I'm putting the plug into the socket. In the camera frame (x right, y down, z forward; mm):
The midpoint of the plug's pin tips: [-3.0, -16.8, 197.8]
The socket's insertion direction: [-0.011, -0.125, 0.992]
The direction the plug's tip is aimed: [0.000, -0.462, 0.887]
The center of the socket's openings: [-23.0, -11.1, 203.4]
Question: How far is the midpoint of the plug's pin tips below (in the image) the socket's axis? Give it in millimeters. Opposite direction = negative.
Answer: -6

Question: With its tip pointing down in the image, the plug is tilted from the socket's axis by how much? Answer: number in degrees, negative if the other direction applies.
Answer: -20

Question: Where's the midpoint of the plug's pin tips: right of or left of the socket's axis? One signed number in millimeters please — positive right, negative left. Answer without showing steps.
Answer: 20

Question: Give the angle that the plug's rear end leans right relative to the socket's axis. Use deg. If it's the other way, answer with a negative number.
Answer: -1
